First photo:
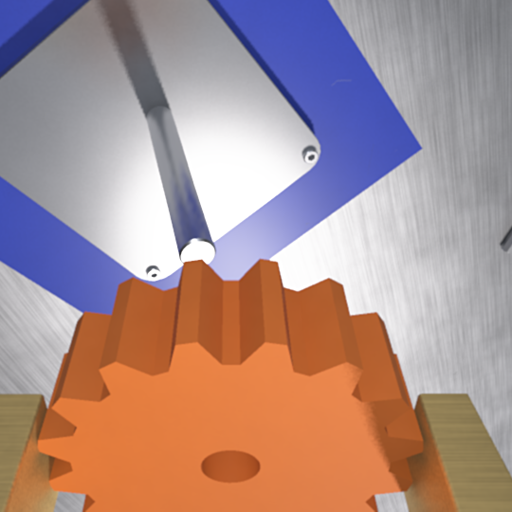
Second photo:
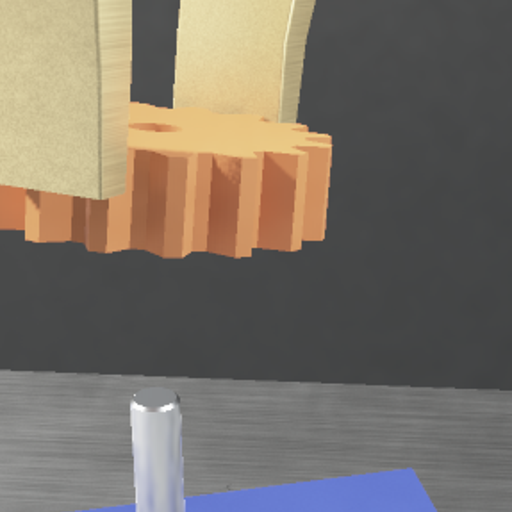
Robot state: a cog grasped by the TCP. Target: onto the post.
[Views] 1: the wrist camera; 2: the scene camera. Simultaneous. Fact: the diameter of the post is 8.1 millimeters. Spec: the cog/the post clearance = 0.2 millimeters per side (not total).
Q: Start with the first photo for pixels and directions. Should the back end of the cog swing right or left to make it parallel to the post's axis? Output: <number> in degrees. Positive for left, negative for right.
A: -13.4
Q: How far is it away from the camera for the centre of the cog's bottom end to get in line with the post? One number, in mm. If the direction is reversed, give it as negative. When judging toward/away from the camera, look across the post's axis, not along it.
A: +1
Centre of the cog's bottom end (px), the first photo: (230, 379)
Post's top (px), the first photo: (197, 254)
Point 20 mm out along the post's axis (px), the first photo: (218, 328)
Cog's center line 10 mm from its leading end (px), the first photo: (230, 438)
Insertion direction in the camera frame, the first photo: [-0.23, -0.51, 0.83]
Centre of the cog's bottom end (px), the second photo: (149, 219)
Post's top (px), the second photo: (154, 397)
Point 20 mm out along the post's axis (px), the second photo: (149, 285)
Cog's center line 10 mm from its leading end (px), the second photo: (153, 154)
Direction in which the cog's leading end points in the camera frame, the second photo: [-0.07, 0.95, 0.29]
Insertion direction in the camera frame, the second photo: [0.02, 0.87, 0.49]
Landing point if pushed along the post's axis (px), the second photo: (158, 396)
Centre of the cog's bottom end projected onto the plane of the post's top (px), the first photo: (195, 253)
